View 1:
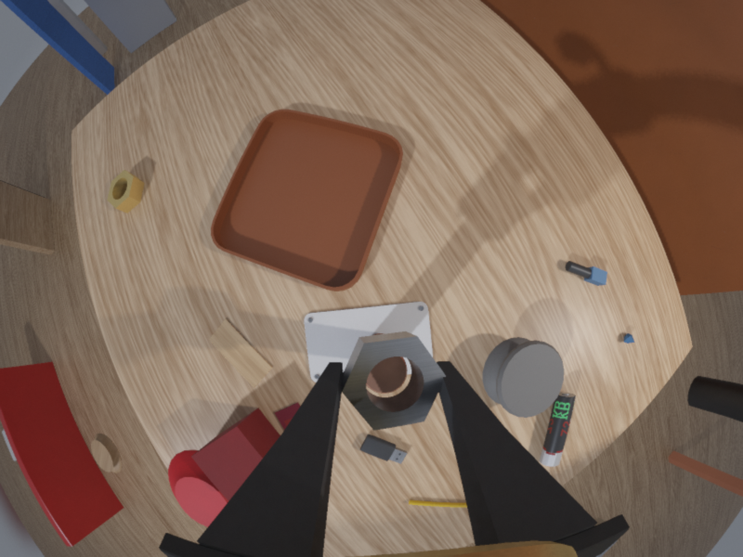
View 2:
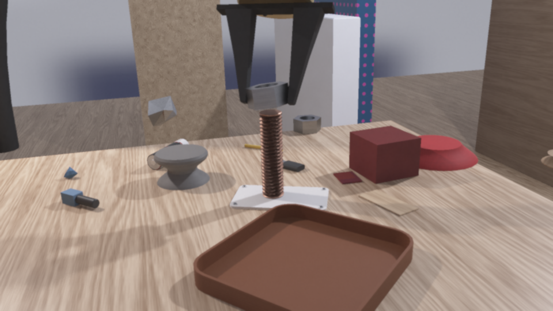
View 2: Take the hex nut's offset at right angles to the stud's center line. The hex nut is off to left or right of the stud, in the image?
Left
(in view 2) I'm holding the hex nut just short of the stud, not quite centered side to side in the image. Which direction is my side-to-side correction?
Rightward.
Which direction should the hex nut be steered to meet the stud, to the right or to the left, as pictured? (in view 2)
It should be steered to the right.
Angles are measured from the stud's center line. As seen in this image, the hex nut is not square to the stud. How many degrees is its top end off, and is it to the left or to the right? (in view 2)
7 degrees, to the left
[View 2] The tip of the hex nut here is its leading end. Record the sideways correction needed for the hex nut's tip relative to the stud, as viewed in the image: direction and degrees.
Left, 7°
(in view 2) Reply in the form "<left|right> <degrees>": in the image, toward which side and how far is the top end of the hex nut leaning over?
left 7
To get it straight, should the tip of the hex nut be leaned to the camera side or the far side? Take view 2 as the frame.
Lean it 4° to the far side.
